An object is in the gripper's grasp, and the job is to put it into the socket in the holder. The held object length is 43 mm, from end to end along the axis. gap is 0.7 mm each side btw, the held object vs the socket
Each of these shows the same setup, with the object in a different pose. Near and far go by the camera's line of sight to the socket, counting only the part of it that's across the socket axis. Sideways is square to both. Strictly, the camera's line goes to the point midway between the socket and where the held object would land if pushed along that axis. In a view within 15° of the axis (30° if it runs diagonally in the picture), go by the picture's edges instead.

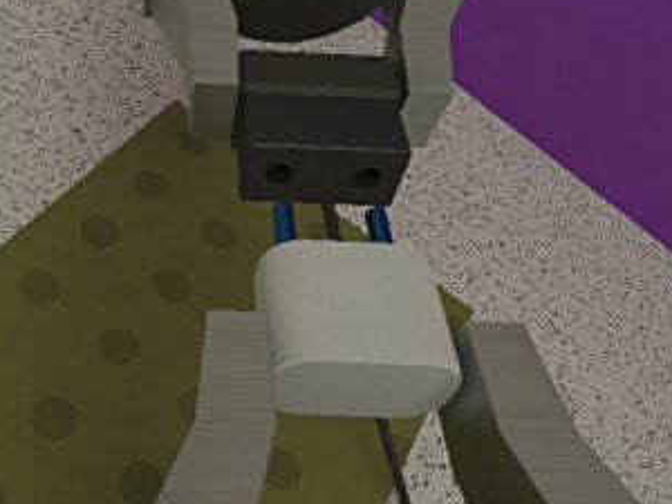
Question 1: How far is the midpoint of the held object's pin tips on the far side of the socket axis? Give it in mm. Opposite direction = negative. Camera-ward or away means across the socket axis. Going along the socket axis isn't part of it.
0.0
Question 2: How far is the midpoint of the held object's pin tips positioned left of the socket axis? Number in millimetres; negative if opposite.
0.0
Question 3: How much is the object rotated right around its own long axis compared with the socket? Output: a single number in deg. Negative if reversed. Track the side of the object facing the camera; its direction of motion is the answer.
0
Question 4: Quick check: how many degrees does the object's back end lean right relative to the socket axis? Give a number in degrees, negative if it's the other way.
0
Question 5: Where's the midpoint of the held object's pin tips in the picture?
x=328, y=210
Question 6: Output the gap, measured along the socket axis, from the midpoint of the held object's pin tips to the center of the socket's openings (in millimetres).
10.2 mm

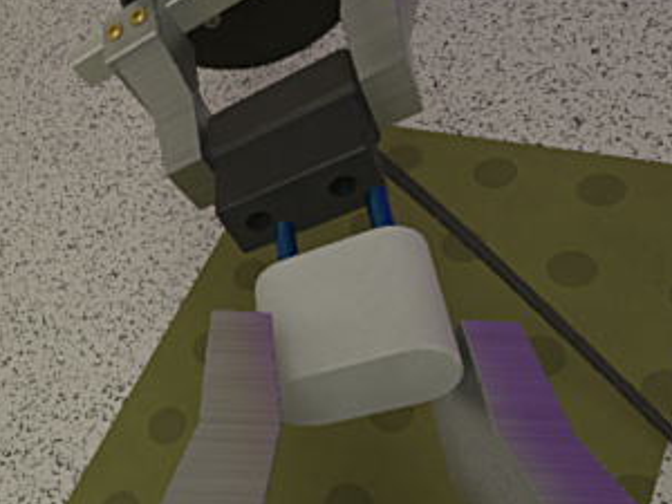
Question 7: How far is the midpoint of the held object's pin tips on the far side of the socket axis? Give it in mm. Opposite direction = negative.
-1.8
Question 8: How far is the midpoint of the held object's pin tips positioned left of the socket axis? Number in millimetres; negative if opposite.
-5.5
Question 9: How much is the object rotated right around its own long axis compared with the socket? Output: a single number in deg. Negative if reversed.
+2
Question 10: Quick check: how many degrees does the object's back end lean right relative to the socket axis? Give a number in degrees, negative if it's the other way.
0
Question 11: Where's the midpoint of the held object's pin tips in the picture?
x=328, y=210
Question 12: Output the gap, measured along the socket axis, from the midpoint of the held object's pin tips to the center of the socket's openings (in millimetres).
5.0 mm

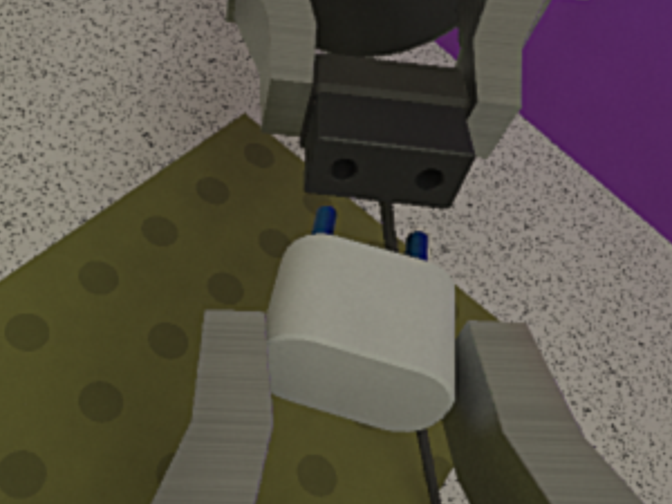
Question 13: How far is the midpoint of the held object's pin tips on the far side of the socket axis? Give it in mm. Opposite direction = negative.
-1.6
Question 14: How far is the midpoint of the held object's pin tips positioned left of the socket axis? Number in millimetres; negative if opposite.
+3.8
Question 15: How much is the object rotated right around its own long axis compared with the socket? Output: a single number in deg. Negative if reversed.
+4
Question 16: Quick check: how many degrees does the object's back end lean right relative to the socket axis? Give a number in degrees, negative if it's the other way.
-7
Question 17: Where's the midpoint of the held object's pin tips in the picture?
x=371, y=225
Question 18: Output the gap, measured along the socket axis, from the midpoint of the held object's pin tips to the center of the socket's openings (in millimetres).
17.7 mm

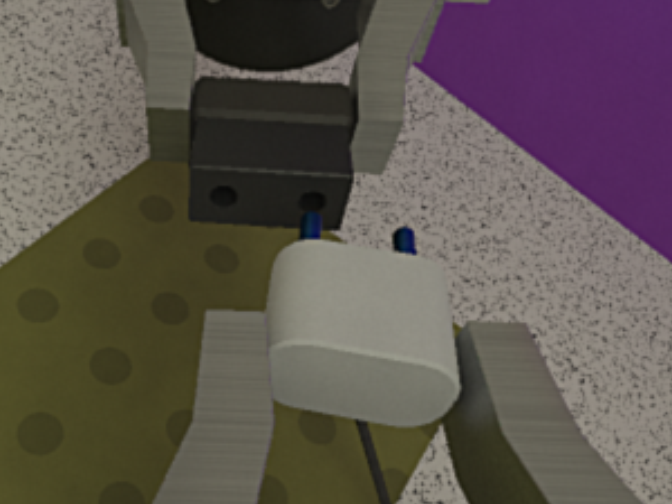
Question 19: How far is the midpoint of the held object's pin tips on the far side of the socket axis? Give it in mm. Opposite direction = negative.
+4.2
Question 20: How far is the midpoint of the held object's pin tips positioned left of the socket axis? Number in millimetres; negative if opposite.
-18.1
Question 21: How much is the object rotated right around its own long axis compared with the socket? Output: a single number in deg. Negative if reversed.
+2
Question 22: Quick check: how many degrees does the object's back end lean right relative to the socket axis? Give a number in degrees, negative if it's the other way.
-5
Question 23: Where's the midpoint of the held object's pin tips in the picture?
x=357, y=226
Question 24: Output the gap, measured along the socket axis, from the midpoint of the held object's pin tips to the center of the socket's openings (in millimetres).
6.3 mm

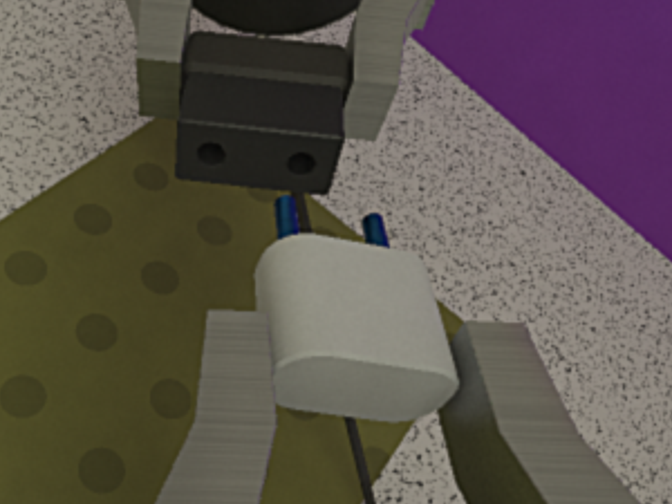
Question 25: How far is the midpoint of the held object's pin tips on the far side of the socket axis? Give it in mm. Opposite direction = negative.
+5.4
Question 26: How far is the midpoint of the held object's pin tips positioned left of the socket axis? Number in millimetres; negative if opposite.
-15.1
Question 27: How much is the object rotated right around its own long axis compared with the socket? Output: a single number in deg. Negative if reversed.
+10
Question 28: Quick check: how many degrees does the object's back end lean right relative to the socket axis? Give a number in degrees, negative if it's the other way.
+6
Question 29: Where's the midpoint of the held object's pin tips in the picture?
x=328, y=210
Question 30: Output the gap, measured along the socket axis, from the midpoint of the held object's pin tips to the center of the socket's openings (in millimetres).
10.0 mm

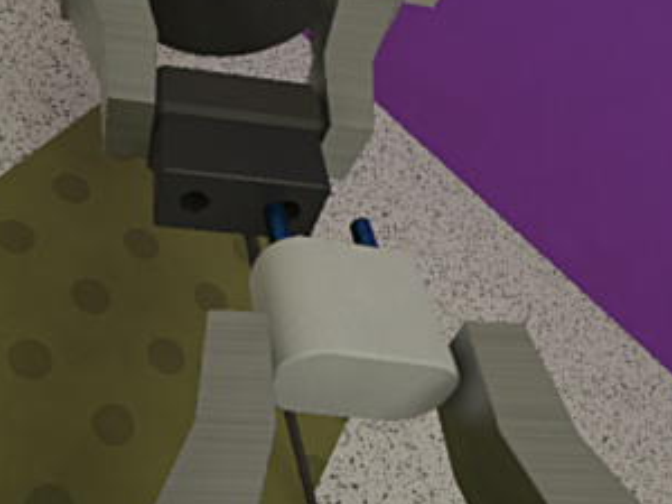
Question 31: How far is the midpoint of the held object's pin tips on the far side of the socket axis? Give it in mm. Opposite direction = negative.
+6.3
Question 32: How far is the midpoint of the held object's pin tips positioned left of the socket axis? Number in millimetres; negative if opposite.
-14.9
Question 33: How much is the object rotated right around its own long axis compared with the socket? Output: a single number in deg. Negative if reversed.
+5
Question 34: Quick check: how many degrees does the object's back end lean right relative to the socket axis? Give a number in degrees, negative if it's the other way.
+1
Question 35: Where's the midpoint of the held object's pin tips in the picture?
x=317, y=216
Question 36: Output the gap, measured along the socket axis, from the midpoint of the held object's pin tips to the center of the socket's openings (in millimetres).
0.2 mm

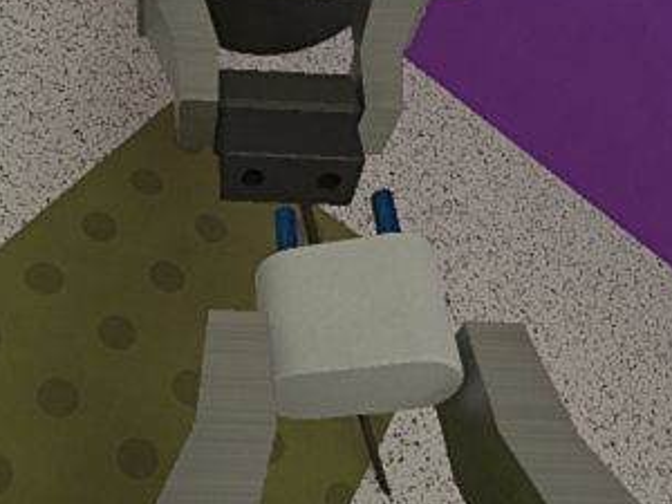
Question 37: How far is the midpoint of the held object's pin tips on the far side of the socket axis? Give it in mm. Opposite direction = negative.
-15.3
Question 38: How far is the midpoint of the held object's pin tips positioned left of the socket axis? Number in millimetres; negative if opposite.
-8.2
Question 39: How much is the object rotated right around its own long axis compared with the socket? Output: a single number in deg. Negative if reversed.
-18
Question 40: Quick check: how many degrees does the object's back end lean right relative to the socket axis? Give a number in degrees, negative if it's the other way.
-1
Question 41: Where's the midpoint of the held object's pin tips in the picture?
x=331, y=203
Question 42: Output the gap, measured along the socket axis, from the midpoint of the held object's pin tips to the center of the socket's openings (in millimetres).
27.0 mm

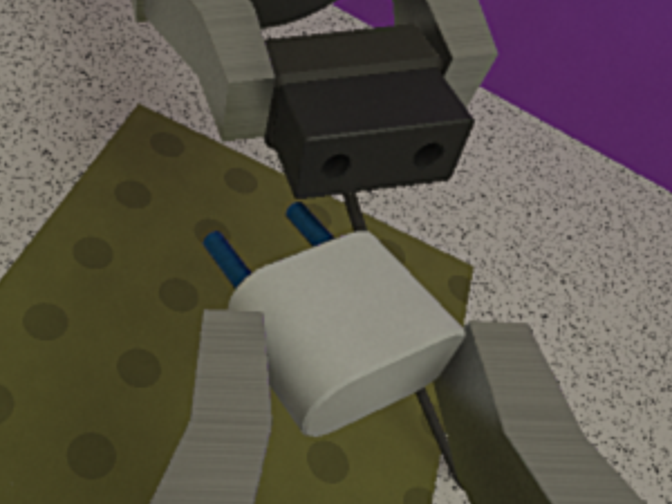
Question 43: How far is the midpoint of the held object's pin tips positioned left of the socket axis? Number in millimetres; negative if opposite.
+27.3
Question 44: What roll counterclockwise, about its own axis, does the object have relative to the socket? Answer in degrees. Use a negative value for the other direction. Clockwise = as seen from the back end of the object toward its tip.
-1
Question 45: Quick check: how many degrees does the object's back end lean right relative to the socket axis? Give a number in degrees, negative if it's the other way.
+15
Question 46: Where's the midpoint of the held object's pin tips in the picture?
x=253, y=223
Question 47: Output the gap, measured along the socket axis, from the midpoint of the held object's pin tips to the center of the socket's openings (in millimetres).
5.2 mm
